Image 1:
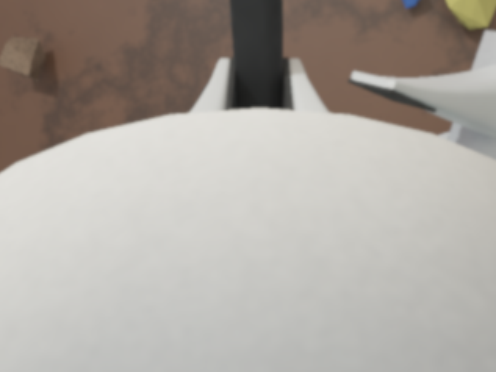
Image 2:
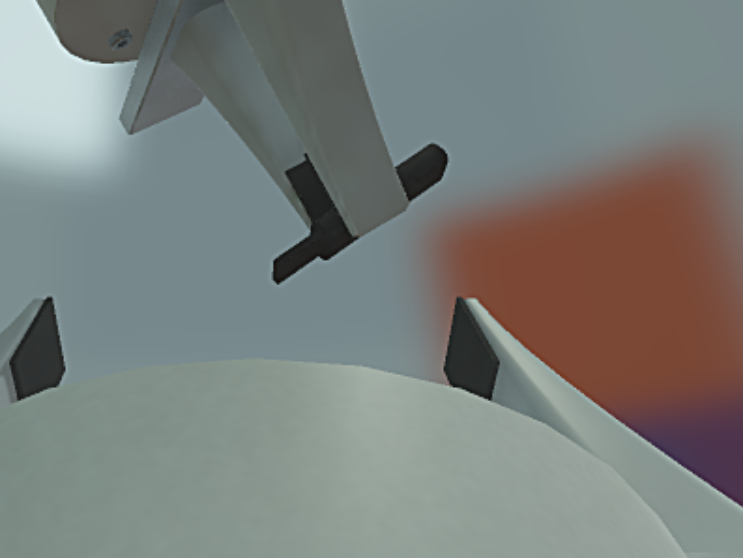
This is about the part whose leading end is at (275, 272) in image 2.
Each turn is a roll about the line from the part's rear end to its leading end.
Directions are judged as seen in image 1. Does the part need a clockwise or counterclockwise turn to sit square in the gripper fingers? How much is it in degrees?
counterclockwise, 31°
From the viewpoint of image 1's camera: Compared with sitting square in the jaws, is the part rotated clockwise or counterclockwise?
clockwise
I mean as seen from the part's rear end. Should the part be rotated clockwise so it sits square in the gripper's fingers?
no
